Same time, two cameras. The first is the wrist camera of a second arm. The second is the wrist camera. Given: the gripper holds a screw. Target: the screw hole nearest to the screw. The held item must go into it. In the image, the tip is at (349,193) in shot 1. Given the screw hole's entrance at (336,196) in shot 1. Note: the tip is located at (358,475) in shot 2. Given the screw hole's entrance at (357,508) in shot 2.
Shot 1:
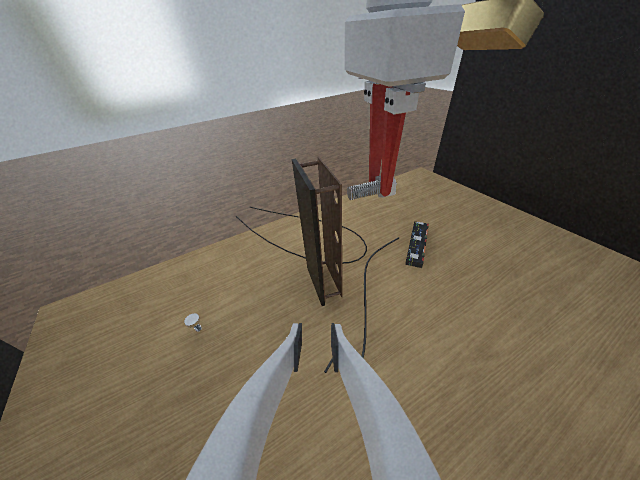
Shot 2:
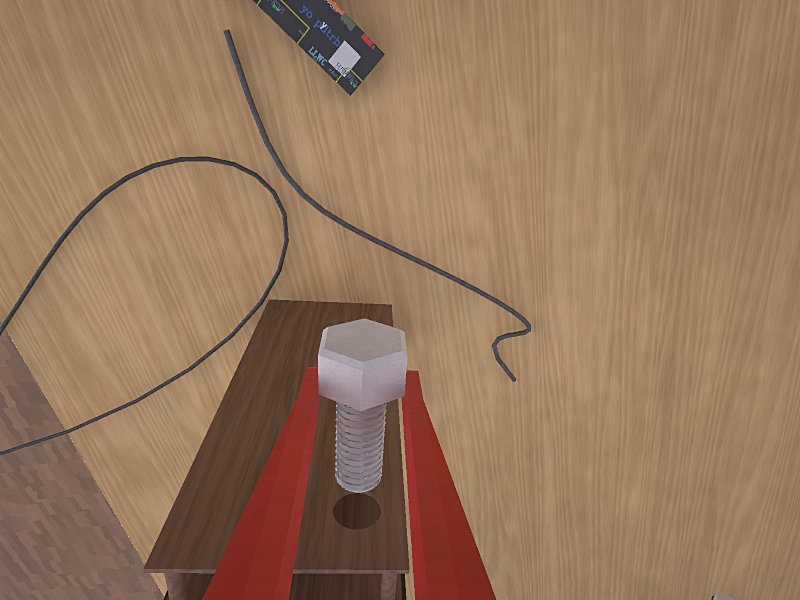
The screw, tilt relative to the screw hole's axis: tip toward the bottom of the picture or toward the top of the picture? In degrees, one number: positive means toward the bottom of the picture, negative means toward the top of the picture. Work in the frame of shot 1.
0
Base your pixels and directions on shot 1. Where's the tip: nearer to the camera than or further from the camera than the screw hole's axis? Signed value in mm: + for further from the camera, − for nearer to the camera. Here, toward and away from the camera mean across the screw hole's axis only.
0
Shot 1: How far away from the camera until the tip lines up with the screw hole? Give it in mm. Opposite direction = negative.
0
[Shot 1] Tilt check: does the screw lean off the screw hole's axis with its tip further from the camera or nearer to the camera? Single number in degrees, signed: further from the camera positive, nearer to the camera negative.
0
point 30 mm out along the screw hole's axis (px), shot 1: (360,190)
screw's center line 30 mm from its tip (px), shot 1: (373,188)
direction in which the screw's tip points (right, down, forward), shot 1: [-0.95, 0.25, -0.19]
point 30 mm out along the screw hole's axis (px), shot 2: (359,442)
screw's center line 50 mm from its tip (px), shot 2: (363,349)
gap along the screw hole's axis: 15 mm
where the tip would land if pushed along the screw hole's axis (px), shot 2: (357,508)
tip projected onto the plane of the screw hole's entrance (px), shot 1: (336,196)
